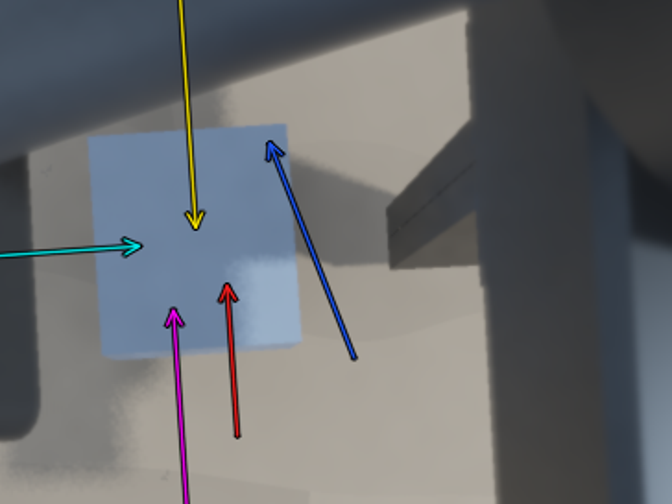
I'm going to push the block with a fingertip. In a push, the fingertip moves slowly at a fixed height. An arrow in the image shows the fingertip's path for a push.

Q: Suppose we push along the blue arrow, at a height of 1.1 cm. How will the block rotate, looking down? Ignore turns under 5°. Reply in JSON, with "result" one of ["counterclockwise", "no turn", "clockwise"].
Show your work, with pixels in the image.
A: The push goes from (354, 358) to (269, 143).
In the image, it goes mostly up.
The center of mass is at (195, 249).
The push's line passes right of the center of mass.
Pushing up, right of the center of mass, turns it counterclockwise.
Answer: {"result": "counterclockwise"}
